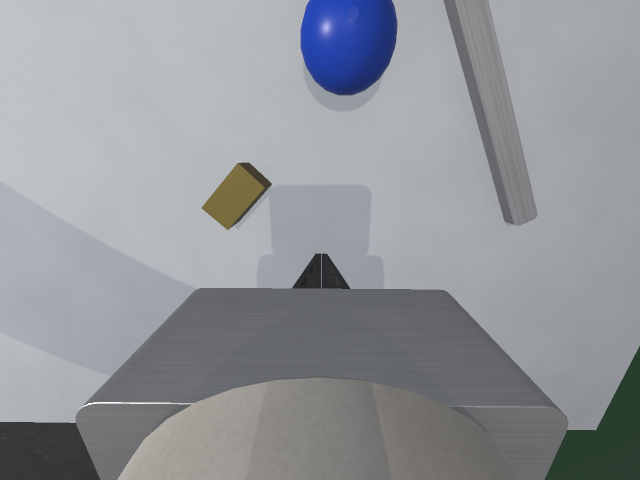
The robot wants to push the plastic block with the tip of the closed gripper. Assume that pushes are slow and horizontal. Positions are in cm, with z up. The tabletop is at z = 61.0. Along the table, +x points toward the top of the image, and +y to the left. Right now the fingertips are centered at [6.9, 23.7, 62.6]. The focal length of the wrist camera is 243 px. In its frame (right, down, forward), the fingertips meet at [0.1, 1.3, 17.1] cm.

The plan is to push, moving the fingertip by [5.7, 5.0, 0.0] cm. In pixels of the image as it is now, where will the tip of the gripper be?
[242, 175]

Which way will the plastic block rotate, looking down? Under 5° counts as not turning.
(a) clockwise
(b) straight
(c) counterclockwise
c
